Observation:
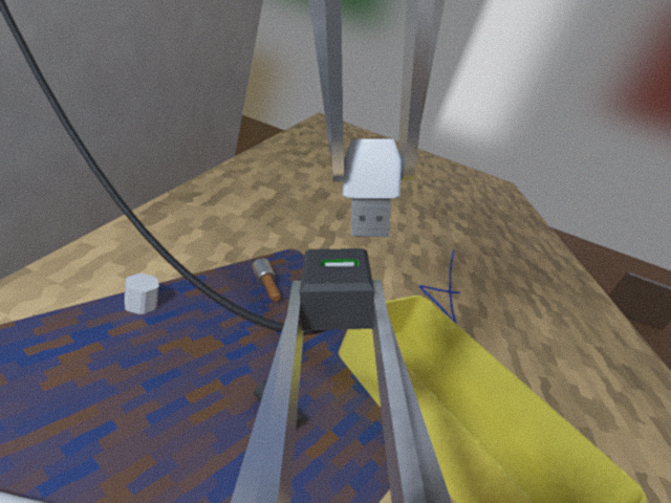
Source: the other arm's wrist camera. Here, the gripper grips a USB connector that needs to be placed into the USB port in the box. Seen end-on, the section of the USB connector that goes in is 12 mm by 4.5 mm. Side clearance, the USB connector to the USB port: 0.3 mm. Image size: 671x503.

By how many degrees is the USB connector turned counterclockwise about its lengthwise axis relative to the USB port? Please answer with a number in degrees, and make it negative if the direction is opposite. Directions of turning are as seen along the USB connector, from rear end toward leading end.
-4
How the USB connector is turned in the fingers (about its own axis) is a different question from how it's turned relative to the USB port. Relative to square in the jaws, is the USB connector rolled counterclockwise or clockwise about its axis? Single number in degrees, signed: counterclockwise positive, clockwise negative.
-4
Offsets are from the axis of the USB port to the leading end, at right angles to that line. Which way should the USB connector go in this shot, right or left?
It should go left.
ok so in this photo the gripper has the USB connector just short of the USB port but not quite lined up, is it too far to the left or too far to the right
too far to the right
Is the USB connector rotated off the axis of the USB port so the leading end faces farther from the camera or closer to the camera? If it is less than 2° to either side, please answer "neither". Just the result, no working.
closer
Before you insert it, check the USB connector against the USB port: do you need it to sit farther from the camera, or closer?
Farther
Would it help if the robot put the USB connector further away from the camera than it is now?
Yes
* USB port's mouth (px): (339, 262)
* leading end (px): (370, 236)
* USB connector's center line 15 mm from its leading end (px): (371, 187)
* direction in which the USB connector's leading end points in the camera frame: [-0.01, 0.98, 0.19]
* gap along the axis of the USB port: 11.1 mm
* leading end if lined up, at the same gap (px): (339, 232)
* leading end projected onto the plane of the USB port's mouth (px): (369, 267)
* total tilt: 16°
